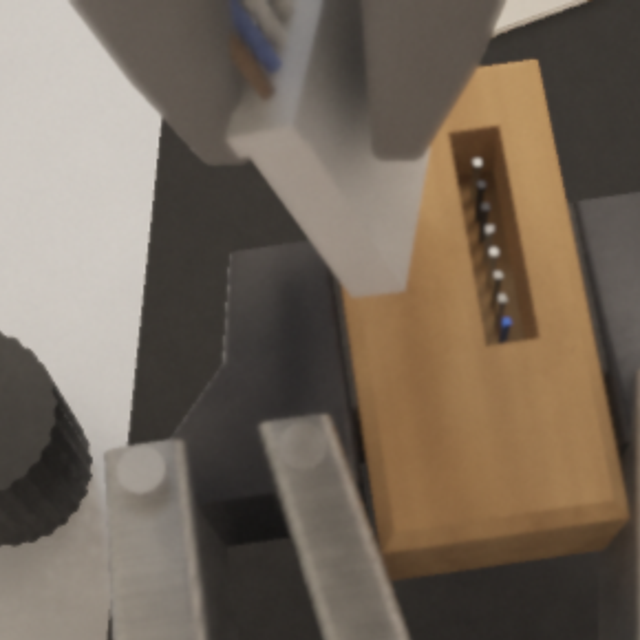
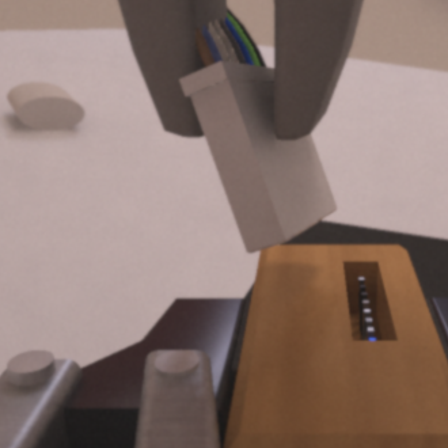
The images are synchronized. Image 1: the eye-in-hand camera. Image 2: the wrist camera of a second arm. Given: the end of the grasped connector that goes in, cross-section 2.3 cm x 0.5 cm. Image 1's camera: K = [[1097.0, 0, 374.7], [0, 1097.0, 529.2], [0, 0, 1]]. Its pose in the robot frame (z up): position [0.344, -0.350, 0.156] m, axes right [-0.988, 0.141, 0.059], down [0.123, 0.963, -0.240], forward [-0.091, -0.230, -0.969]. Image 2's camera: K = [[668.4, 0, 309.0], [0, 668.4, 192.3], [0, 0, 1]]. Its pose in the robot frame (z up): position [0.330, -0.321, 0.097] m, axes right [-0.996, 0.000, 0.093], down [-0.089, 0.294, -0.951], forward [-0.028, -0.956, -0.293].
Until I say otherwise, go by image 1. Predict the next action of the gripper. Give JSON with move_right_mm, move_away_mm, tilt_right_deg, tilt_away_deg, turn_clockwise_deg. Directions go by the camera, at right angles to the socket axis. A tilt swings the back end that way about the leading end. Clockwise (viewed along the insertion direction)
{"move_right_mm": 9.0, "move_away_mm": 0.9, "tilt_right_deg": 22, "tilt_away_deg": -11, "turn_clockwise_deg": -15}
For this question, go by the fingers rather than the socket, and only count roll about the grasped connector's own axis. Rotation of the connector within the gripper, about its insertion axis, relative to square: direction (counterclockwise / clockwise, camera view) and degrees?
clockwise, 9°
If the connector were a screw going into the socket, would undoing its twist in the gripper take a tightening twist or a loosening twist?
It would take a loosening twist of 9 degrees.
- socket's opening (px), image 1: (492, 232)
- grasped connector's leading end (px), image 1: (399, 189)
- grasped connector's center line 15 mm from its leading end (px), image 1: (327, 65)
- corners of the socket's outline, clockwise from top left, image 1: (448, 132), (499, 124), (540, 338), (486, 346)
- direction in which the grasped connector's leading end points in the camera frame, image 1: [0.40, 0.40, 0.83]
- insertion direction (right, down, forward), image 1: [0.03, 0.23, 0.97]
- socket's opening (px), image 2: (366, 295)
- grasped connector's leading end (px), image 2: (298, 229)
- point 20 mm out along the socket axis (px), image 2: (371, 147)
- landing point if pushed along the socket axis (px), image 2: (298, 292)
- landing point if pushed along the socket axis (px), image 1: (400, 237)
